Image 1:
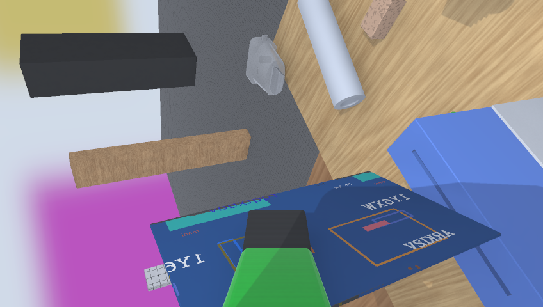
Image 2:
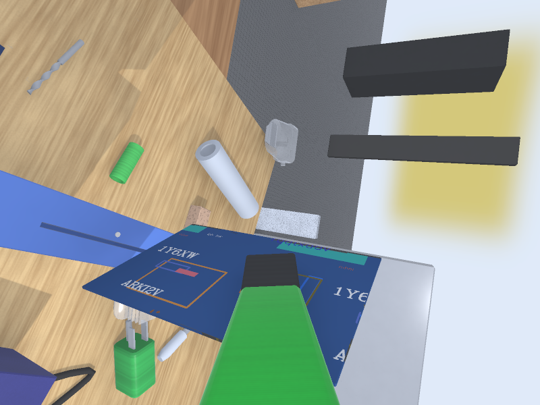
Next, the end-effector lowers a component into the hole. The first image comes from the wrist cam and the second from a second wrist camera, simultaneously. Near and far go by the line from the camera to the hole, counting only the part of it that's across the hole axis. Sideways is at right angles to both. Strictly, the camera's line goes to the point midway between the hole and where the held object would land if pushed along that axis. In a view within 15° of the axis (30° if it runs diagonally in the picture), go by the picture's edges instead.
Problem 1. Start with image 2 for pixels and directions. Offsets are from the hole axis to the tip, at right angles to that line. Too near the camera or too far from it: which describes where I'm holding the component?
Too far from it.
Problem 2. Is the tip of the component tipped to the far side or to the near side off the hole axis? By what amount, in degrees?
Far side, 1°
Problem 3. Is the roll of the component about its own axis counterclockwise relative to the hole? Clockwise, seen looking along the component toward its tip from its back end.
Yes
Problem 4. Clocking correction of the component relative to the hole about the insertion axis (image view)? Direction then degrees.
CW 39 deg
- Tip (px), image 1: (423, 197)
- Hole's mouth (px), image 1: (456, 215)
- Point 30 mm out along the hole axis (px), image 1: (389, 238)
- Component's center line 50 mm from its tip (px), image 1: (298, 236)
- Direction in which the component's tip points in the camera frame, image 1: [0.88, -0.16, 0.44]
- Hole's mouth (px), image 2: (114, 243)
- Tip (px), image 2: (147, 250)
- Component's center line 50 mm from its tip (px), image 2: (253, 277)
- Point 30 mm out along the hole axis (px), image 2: (171, 258)
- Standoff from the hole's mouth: 8.0 mm
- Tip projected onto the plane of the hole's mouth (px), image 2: (133, 246)
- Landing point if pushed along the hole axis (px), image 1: (439, 192)
